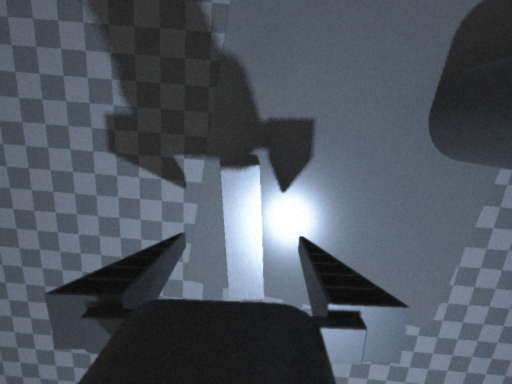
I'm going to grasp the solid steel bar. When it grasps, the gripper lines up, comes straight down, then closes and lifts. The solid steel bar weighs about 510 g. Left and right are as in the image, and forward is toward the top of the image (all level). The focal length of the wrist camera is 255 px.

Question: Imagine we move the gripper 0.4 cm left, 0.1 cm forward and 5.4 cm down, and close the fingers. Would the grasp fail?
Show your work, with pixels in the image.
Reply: Open fingertips: (198, 213) and (285, 216)
Their height above the table: 0.9 cm
Way in: clear.
The fingers overlap it by 0.7 cm from their tips.
Width at the pads: 3.2 cm
Once gripped, the pads press on it head-on.
Weight: about 510 g
Center of mass: (244, 233), 1.8 cm horizontally from the middle of where it's gripped
The pads can hold that.
Answer: No.
